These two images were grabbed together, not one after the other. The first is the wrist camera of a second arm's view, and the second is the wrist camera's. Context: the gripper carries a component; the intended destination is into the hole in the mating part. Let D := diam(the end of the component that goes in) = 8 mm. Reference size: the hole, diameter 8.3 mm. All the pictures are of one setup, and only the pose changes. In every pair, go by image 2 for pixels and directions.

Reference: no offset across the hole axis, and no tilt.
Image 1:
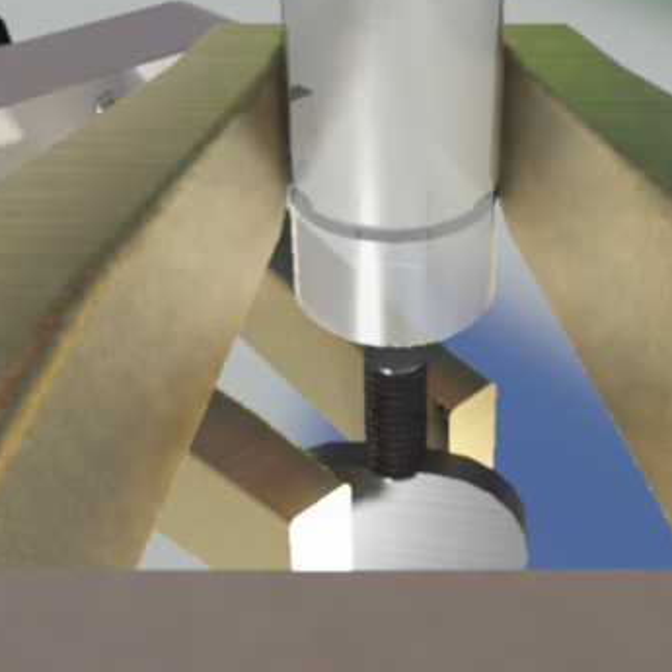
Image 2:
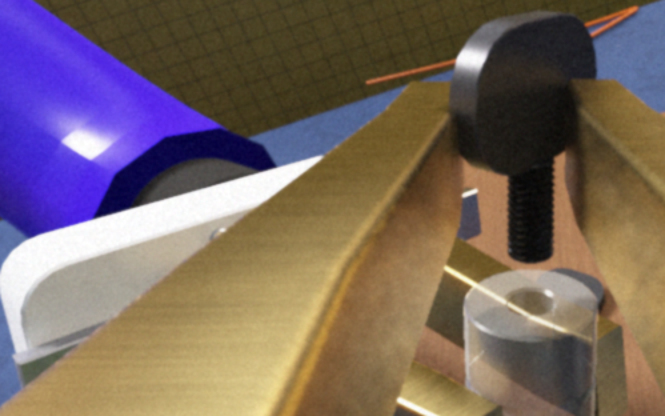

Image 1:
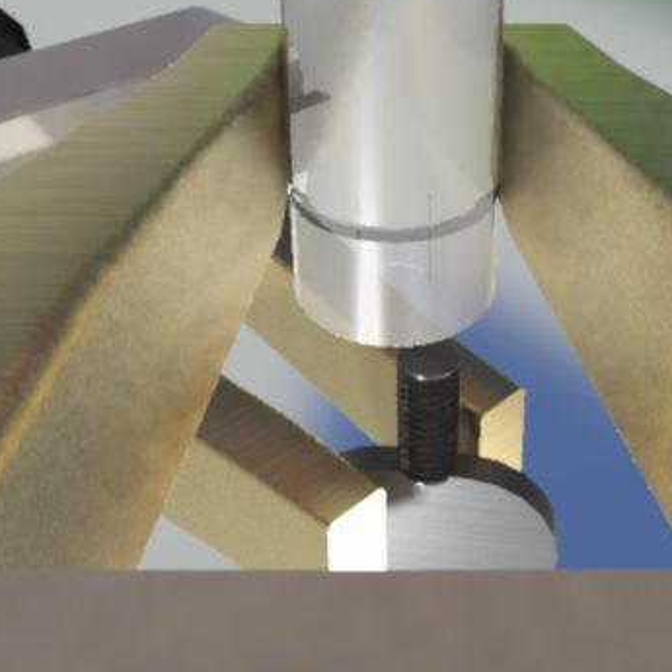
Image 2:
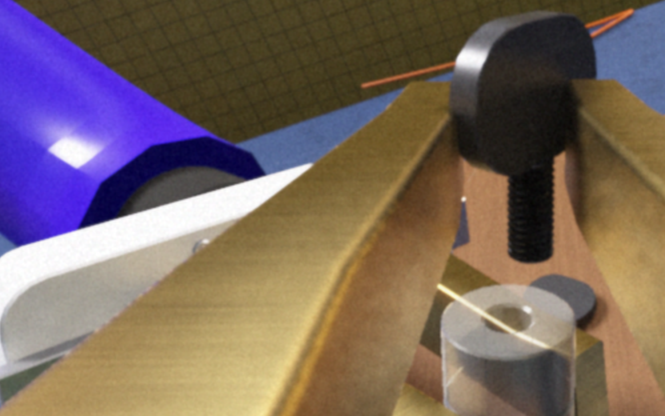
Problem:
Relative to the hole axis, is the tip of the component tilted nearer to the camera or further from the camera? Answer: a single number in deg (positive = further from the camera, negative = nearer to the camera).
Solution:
0

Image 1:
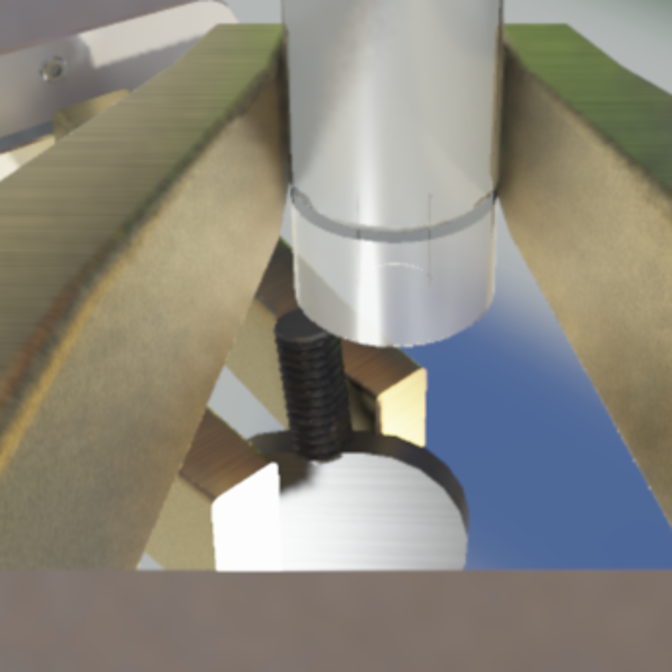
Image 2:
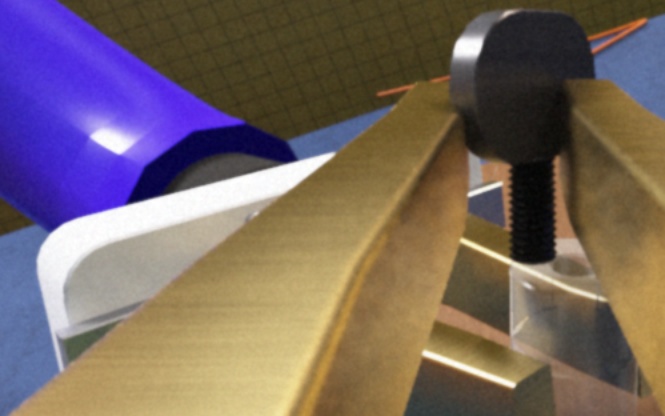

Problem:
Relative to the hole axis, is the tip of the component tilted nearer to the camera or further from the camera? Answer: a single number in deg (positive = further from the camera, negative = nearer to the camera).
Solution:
-8

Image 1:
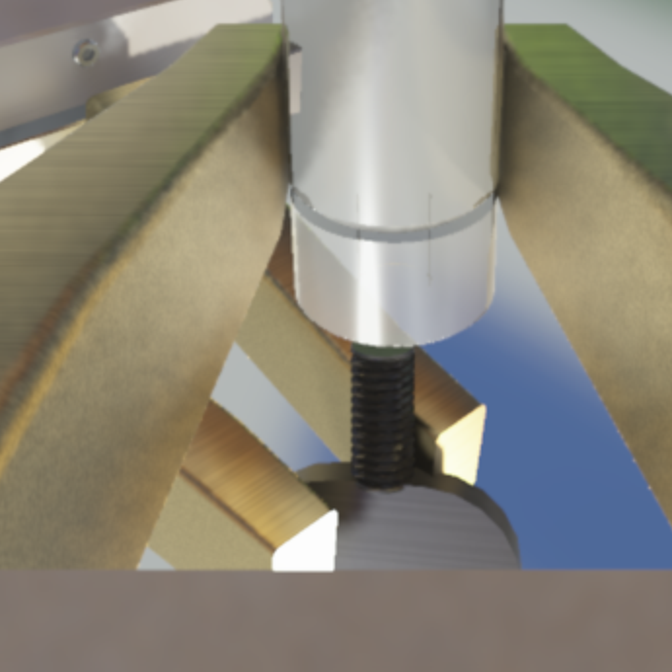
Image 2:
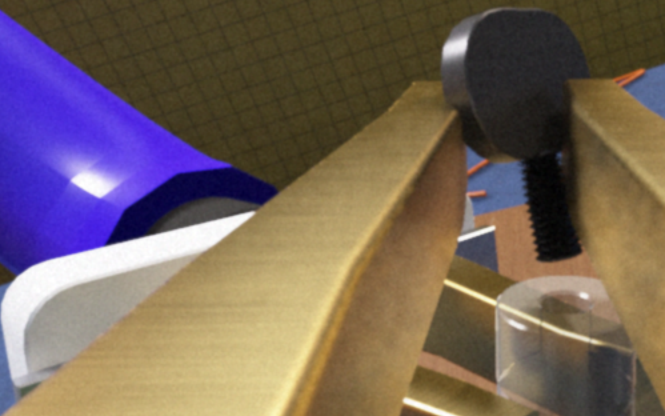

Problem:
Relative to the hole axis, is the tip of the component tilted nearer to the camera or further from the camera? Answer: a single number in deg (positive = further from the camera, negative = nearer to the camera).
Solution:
-9
